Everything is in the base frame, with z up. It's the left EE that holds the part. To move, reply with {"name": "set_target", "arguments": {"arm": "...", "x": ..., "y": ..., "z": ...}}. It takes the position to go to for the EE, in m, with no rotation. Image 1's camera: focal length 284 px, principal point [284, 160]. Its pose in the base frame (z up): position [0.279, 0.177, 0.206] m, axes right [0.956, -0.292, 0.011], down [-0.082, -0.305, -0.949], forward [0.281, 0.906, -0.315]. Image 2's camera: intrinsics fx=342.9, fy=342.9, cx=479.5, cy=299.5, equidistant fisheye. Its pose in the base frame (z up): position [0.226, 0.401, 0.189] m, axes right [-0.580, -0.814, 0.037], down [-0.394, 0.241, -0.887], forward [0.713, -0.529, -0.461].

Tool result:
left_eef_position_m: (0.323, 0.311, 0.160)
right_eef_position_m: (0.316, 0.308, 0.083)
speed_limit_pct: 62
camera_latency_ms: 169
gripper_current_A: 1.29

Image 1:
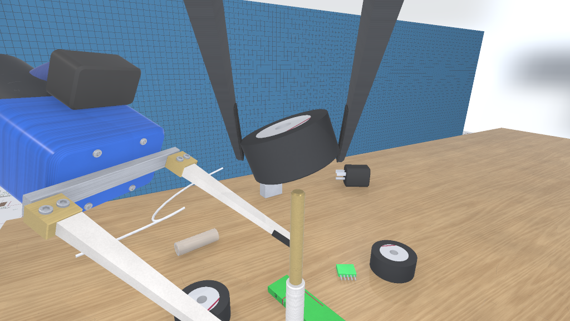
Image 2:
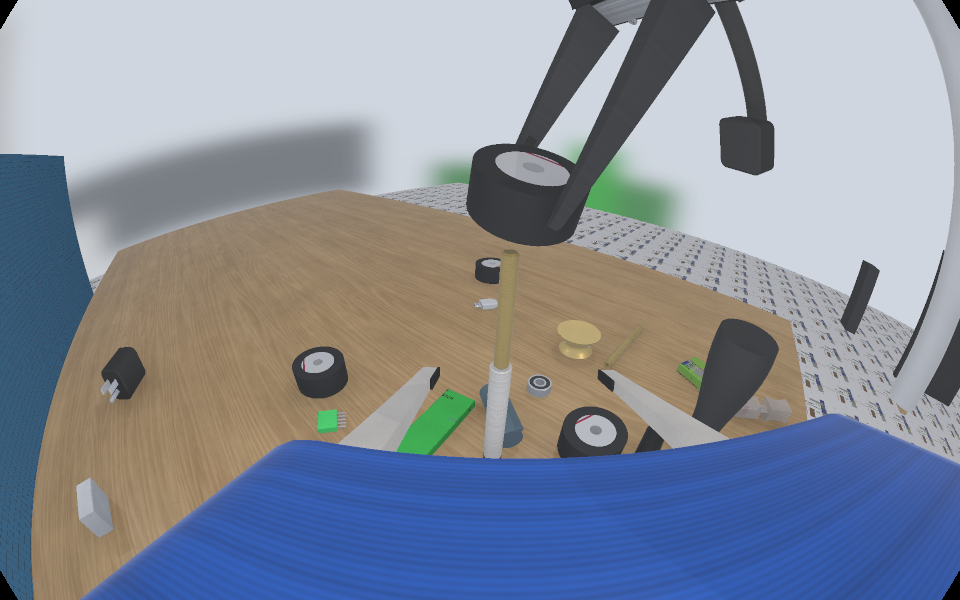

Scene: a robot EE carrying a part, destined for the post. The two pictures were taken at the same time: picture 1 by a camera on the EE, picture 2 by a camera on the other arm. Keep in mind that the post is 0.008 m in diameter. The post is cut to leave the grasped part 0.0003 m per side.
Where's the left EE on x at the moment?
0.323
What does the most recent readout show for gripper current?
1.29 A
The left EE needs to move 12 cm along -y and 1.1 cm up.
{"name": "set_target", "arguments": {"arm": "left", "x": 0.323, "y": 0.191, "z": 0.171}}
